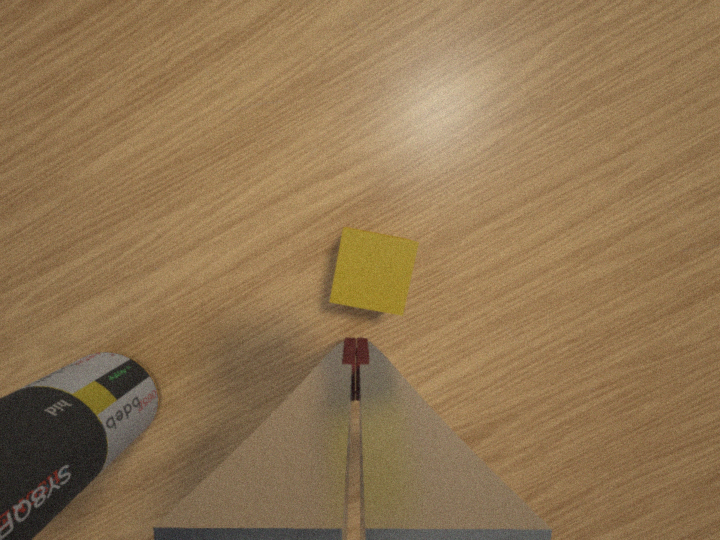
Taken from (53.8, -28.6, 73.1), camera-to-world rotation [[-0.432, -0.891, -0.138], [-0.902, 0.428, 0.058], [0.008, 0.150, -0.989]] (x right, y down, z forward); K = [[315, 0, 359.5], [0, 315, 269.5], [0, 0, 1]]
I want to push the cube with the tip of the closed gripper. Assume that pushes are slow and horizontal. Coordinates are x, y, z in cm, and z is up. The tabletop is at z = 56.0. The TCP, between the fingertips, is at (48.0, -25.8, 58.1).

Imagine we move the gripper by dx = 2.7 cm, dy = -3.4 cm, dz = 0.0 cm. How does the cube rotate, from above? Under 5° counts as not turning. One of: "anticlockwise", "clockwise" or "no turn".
anticlockwise
